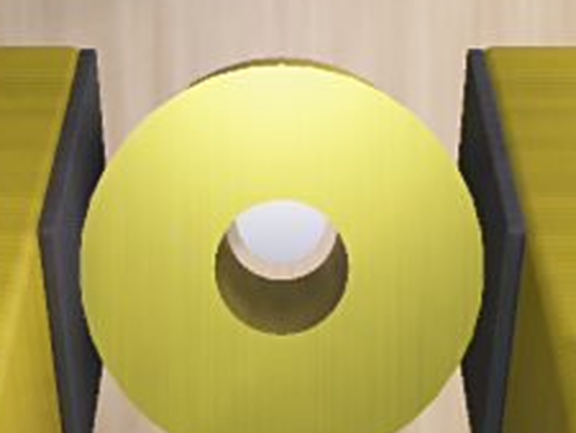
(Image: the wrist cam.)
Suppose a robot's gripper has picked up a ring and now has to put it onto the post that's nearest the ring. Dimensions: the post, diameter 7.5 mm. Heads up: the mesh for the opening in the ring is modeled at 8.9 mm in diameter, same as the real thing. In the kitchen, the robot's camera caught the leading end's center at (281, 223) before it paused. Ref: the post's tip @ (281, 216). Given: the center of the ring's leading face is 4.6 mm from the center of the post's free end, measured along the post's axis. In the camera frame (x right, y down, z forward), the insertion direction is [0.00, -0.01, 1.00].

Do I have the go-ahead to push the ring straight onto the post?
Yes. It's lined up and straight, so guide it straight on.
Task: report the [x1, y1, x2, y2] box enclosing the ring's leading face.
[116, 58, 446, 388]
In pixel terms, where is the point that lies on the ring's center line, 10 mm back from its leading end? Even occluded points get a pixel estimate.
(281, 245)
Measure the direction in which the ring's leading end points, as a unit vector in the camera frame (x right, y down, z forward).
[0.00, -0.01, 1.00]
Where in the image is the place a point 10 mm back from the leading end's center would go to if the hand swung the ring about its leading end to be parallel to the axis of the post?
(281, 245)
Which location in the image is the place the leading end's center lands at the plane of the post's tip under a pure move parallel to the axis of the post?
(281, 215)
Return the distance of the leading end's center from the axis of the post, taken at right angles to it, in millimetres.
0.1 mm
